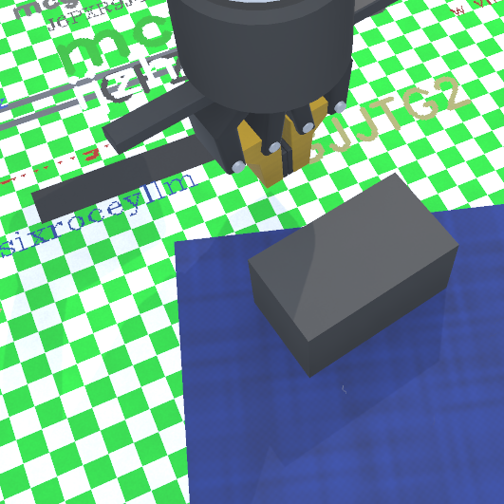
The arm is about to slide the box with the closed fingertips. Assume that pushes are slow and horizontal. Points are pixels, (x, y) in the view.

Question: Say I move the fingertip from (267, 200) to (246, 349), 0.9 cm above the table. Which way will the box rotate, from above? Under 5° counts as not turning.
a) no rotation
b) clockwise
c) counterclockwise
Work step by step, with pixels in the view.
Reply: In the view, it goes mostly down.
The center of mass is at (352, 274). Projected to the push's height, it's at (351, 284).
The push's line passes left of the center of mass.
Pushing down, left of the center of mass, turns it counterclockwise.
Answer: c
